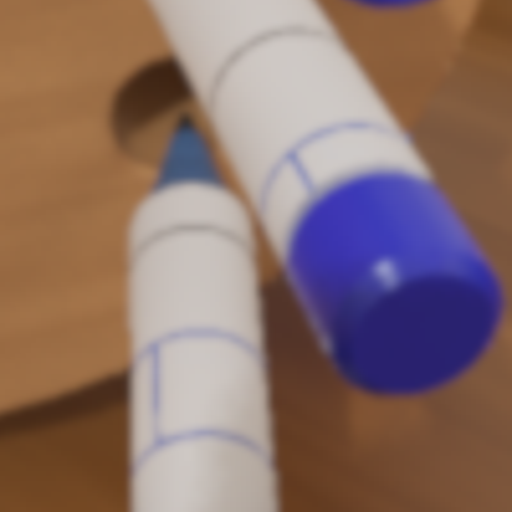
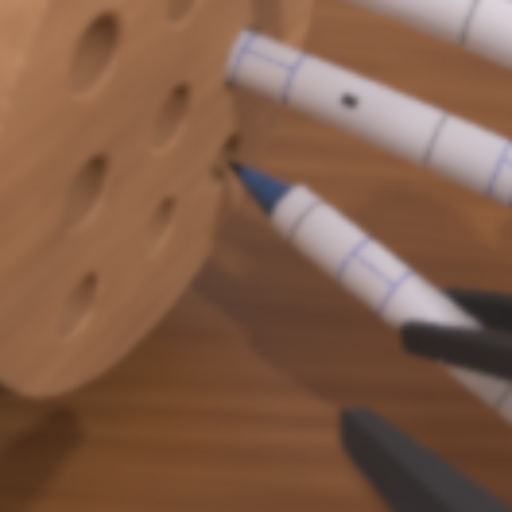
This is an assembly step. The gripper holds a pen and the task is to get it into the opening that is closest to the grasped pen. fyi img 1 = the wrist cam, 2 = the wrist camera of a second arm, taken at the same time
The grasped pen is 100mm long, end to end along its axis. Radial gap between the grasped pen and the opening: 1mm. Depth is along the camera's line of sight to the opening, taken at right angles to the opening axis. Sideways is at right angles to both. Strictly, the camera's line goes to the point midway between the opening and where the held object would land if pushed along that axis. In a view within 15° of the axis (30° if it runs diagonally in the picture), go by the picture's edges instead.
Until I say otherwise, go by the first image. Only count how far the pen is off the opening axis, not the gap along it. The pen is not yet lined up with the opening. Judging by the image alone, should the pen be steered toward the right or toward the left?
Toward the left
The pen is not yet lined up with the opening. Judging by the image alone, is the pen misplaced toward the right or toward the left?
Toward the right
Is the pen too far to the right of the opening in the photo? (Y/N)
Y
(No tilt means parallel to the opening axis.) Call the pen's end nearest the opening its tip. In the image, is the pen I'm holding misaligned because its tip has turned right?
Yes
